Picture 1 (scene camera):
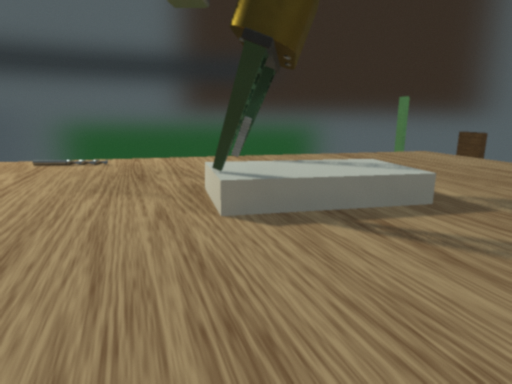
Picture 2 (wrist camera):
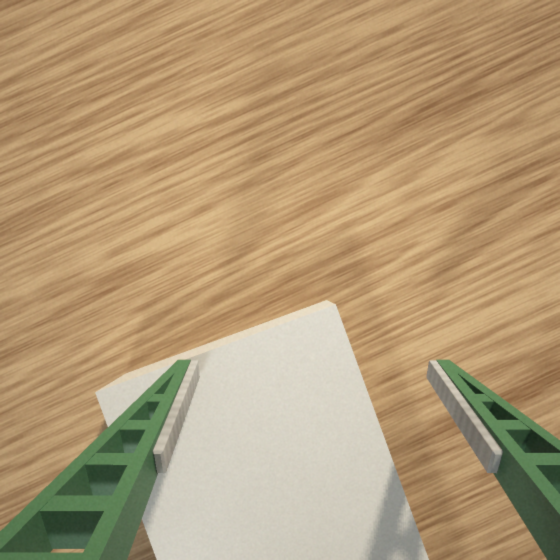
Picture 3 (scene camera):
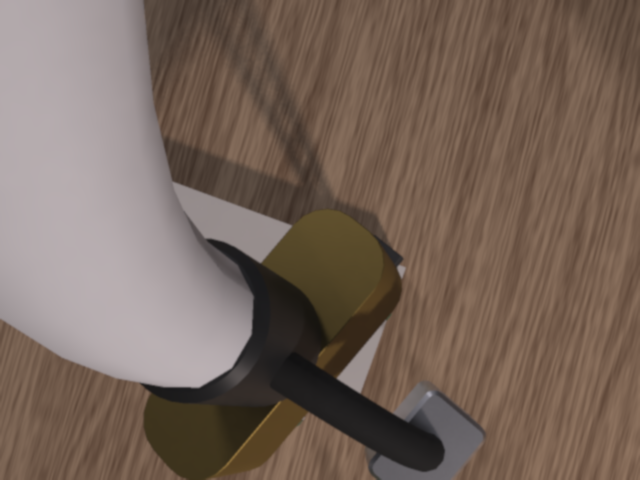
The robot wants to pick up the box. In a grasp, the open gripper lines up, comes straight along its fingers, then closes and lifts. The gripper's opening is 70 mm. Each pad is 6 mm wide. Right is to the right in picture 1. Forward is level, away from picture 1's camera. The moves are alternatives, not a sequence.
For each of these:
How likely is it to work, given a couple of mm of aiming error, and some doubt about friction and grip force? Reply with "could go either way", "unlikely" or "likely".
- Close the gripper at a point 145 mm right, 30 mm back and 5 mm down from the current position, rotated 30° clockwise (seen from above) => unlikely
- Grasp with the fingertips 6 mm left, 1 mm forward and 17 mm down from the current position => unlikely
